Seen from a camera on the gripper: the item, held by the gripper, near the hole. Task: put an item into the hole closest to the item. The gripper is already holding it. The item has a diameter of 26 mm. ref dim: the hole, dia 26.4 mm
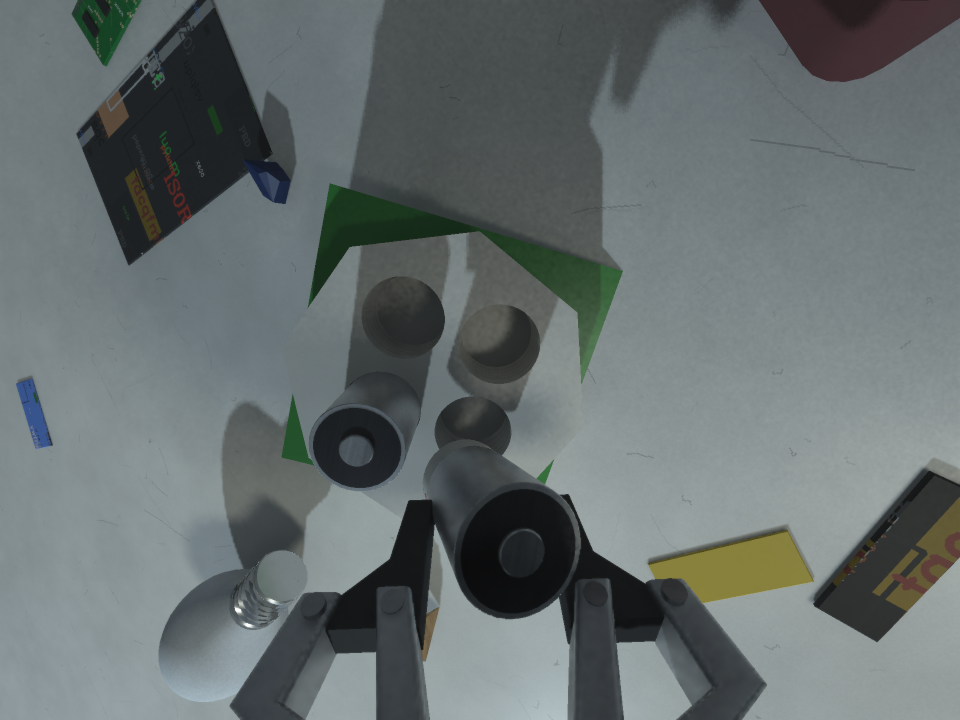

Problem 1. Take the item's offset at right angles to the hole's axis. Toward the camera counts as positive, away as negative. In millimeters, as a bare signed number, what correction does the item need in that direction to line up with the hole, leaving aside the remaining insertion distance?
9.6
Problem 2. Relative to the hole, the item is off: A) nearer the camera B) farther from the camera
B
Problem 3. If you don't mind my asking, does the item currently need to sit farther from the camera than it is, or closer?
closer
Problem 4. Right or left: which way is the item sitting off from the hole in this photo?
left
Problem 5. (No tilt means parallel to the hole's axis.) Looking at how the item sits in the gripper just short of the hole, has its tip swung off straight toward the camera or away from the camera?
Its tip has swung 16.6° away from the camera.
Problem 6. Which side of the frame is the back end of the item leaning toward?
Right
